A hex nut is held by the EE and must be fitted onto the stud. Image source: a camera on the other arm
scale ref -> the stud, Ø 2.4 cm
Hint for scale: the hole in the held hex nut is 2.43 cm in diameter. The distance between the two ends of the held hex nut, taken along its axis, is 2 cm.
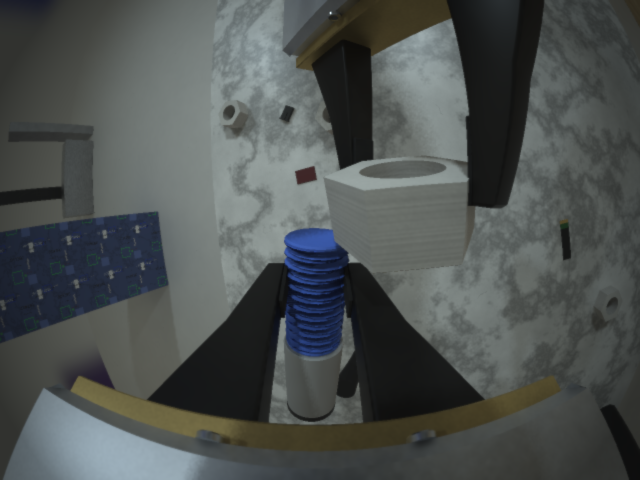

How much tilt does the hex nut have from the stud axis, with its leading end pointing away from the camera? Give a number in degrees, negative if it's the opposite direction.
9
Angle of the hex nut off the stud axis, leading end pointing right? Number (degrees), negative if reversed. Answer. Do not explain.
11
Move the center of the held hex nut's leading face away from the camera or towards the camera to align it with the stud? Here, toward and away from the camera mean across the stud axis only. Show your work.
Leading end at [406, 235], stud at [317, 236]
Gap along the axis ≈ 6.2 mm
Pushed straight on, it lands at [403, 254]
Its miss has a component of 9.7 px towards the camera
Scale that way ≈ 0.99 px/mm
Offset = 9.7 / 0.99 = 9.8 mm
Final answer: Away
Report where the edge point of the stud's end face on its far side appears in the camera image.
[322, 228]
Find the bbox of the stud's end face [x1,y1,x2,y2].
[286, 228, 348, 247]
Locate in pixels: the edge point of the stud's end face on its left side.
[287, 233]
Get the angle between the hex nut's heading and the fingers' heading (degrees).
16
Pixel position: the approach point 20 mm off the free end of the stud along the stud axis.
[319, 179]
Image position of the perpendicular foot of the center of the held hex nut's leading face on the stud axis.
[318, 219]
